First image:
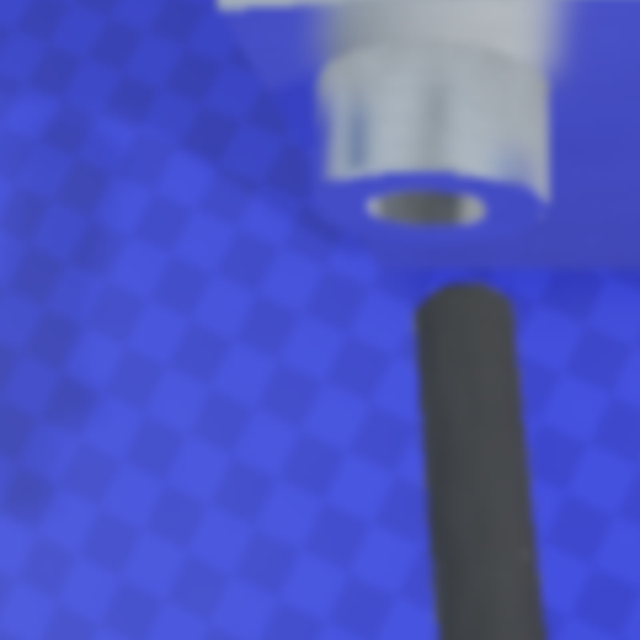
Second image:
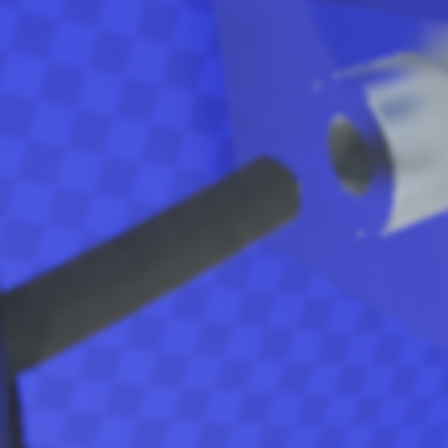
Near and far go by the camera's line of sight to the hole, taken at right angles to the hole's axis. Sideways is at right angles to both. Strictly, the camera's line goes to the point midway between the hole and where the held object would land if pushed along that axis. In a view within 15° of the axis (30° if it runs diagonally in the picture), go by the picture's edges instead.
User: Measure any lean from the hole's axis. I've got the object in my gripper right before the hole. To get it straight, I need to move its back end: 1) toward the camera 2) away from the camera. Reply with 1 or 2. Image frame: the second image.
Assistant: 2
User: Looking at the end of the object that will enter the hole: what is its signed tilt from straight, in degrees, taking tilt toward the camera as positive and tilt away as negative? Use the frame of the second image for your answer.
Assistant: -9°
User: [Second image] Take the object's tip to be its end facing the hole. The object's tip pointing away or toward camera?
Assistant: away
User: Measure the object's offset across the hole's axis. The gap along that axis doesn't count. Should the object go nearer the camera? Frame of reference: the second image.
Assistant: Yes
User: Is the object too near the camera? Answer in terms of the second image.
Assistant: No
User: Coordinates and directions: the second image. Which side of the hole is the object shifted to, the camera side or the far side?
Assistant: The far side, 6.3 mm.
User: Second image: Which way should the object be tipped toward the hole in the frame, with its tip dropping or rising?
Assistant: dropping
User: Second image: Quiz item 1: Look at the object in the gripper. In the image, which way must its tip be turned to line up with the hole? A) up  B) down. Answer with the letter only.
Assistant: B
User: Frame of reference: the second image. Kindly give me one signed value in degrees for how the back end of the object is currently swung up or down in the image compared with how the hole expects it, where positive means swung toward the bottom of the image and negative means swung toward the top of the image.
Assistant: +11°
